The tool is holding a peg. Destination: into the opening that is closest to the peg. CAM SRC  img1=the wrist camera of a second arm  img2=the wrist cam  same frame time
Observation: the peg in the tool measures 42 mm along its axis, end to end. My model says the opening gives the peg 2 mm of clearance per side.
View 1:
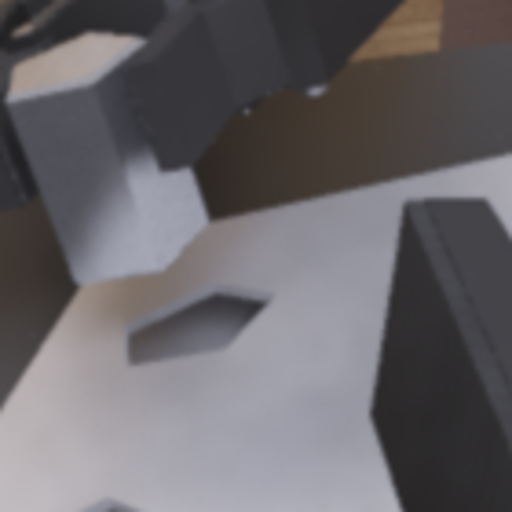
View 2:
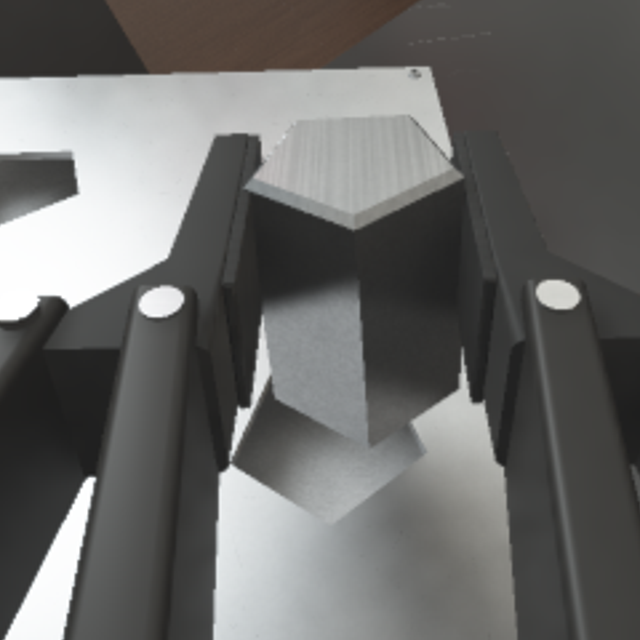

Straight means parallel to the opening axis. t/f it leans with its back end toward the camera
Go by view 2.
false
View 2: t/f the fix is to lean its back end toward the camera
true
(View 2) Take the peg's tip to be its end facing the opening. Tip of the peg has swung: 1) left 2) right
2
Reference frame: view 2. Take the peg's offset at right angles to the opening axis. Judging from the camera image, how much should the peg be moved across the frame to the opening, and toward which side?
6.8 mm toward the left
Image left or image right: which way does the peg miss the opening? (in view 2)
Image right
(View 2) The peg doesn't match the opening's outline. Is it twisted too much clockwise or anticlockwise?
clockwise
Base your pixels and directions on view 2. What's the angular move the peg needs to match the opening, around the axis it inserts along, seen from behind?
2.1 degrees counterclockwise
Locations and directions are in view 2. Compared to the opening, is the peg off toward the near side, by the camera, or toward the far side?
Toward the near side, 2.5 mm.
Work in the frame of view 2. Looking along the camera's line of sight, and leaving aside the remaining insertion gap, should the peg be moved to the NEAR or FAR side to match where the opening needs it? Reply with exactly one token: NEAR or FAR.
FAR
